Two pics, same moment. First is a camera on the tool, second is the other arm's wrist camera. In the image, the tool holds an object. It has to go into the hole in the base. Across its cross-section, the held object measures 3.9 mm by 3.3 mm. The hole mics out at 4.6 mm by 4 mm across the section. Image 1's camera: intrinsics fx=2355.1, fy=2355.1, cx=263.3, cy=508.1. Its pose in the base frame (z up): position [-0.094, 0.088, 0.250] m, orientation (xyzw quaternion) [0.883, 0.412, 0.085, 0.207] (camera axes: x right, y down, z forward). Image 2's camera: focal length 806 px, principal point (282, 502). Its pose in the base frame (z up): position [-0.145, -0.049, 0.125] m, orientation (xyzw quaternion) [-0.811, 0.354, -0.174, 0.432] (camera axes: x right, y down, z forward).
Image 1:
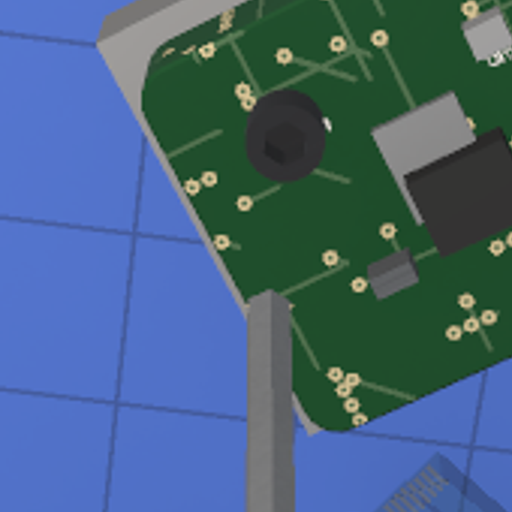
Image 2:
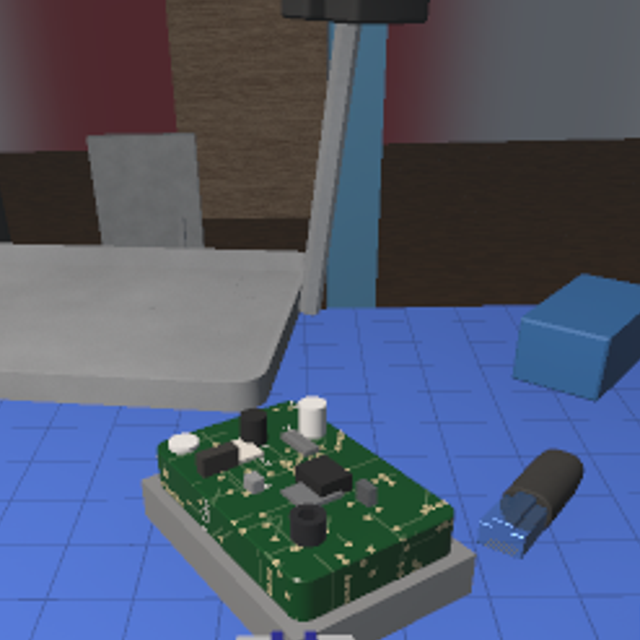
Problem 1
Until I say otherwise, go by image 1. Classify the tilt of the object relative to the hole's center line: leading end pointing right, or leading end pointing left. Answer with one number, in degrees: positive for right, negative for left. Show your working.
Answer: Leading end at (268, 308)
20 mm back along its center line: (269, 441)
If it were straight, that would be at (263, 407)
The difference has a component of 7.7 px right
At about 13.65 px/mm, that's 7.7 / 13.65 = 0.6 mm
Its tail end leans asin(0.6 / 20) = 2° that way, so its leading end points left
Answer: -2

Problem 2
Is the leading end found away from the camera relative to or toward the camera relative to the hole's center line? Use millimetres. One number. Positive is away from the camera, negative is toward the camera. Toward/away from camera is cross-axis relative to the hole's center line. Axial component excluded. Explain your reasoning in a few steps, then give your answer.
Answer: Image 1: leading end at (268, 308), hole at (285, 143)
Image 2: leading end at (309, 312), hole at (308, 514)
Let g be the gap along the axis, d the offset away from image 1's camera, and s the offset to the right in image 1
s ≈ -0.7 mm
In image 1 it looks 13.2 mm out along the axis: 0.29 g + 0.96 d + 0.01 s = 13.2
In image 2 it looks 35.4 mm out along the axis: 0.82 g + 0.05 d + 0.58 s = 35.4
Solving: g = 43.6 mm, d = 0.6 mm
Answer: 0.6

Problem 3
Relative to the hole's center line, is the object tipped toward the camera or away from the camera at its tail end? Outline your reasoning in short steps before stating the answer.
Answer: If it were straight, the object would be seen about 21° from end-on
It's seen about 29° from end-on
Its tail end leans 29 - 21 = 8° away from the camera, so its leading end points toward the camera
Answer: away
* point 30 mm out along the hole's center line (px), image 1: (280, 247)
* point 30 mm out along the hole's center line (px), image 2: (307, 382)
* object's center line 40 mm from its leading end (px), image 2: (344, 53)
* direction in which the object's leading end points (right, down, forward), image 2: [-0.12, 0.84, 0.53]
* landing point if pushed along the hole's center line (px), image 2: (310, 516)
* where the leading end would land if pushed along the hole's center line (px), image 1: (277, 147)
